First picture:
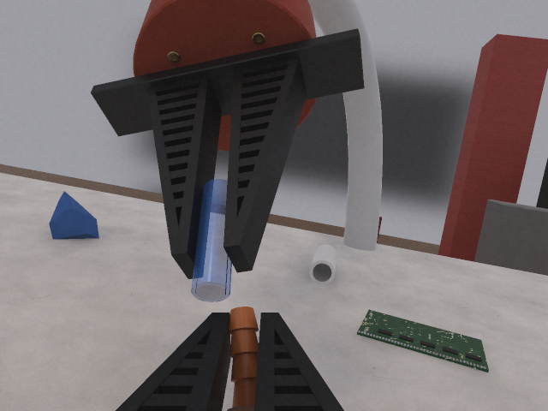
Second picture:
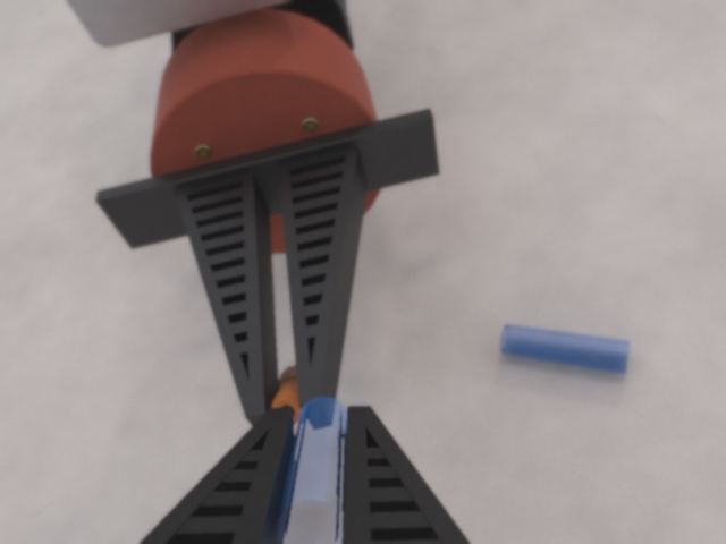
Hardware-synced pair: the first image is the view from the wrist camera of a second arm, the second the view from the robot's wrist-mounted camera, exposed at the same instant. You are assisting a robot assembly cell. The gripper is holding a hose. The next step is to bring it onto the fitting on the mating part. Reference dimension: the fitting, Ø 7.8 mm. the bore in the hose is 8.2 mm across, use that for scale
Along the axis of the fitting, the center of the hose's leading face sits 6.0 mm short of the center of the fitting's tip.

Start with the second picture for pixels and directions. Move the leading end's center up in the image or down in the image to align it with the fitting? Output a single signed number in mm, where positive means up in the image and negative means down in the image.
0.0
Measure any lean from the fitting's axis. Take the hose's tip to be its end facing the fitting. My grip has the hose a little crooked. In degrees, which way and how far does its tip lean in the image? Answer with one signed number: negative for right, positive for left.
-2°
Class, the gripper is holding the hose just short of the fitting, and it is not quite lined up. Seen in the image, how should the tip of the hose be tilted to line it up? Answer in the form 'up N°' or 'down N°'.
down 13°
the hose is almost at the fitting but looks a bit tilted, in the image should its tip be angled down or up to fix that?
its tip should be angled down.
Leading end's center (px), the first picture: (210, 293)
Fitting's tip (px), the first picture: (242, 310)
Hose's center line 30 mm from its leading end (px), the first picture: (218, 208)
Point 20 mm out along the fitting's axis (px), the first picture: (237, 240)
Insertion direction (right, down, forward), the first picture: [0.10, 0.87, -0.48]
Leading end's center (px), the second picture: (323, 419)
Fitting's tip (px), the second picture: (286, 413)
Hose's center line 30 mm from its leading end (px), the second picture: (314, 501)
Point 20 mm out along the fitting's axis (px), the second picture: (277, 436)
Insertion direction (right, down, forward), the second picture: [-0.05, 0.03, 1.00]
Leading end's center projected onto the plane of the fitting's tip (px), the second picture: (324, 412)
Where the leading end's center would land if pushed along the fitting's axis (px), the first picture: (211, 315)
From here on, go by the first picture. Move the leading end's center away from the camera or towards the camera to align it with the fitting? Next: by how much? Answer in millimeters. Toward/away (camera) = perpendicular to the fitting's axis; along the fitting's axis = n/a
Towards, 2.5 mm
